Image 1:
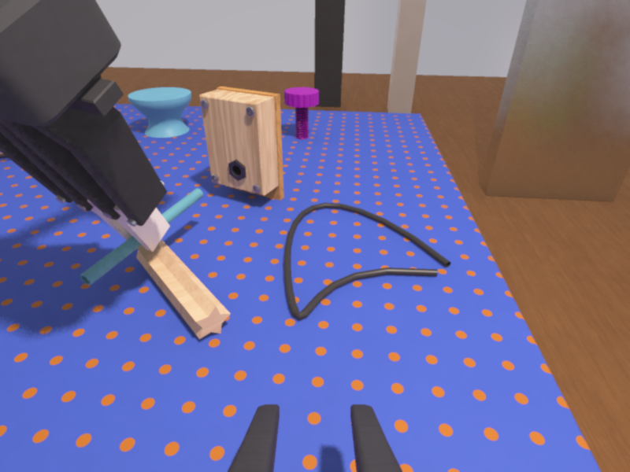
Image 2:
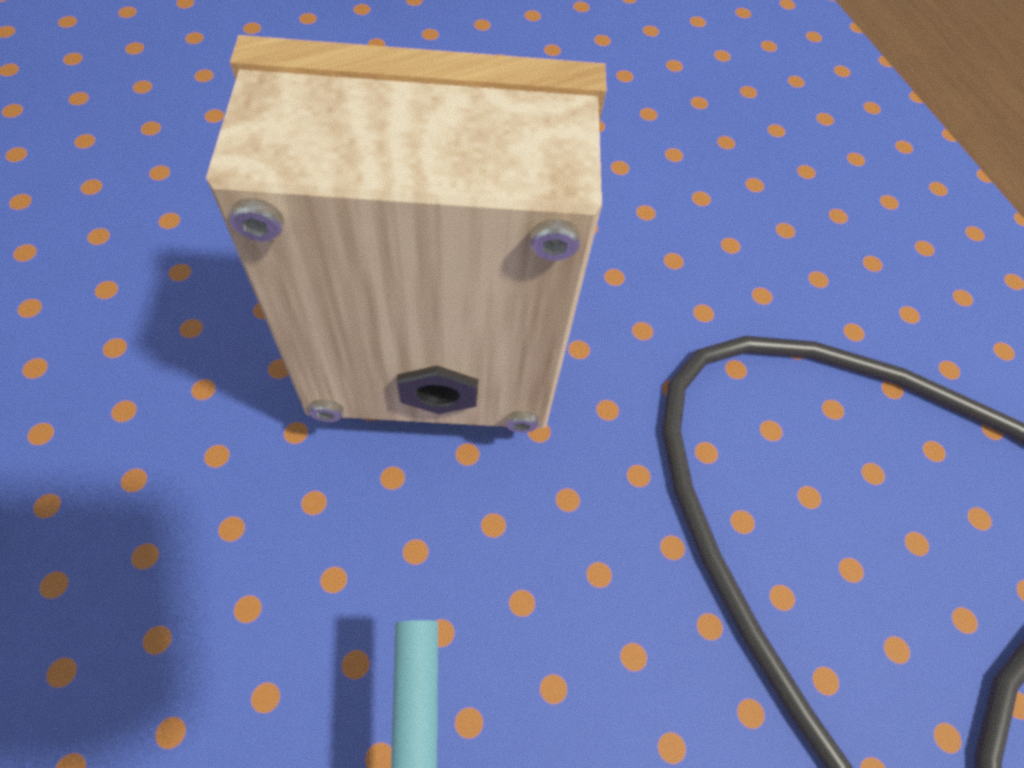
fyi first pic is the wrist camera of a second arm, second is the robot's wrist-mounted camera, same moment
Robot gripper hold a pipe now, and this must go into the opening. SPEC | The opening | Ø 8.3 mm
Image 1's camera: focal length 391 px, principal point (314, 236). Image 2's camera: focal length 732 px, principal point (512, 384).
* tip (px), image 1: (199, 193)
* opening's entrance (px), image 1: (236, 170)
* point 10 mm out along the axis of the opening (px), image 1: (228, 175)
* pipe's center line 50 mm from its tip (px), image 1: (147, 232)
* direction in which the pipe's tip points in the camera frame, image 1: [0.40, -0.55, 0.73]
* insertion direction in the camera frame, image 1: [0.46, -0.47, 0.75]
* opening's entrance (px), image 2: (437, 395)
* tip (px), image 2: (416, 622)
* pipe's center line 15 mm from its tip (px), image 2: (414, 722)
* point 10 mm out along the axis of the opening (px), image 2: (433, 443)
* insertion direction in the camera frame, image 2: [0.03, -0.88, 0.47]
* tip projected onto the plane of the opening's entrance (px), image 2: (437, 397)
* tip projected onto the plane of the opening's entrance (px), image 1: (236, 171)
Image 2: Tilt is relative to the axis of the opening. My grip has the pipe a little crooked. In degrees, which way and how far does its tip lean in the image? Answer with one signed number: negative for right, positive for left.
4.2°
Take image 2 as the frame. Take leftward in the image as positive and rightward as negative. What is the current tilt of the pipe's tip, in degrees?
4.2°
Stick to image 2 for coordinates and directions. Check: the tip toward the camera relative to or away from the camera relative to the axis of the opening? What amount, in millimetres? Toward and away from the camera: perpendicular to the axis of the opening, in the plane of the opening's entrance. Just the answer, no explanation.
away, 0.8 mm
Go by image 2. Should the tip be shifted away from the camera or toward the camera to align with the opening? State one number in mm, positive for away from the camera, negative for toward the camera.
-0.8
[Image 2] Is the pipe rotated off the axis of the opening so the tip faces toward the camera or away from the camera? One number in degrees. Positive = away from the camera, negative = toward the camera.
-4.0
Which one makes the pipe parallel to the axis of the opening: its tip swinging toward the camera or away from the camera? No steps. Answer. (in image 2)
away
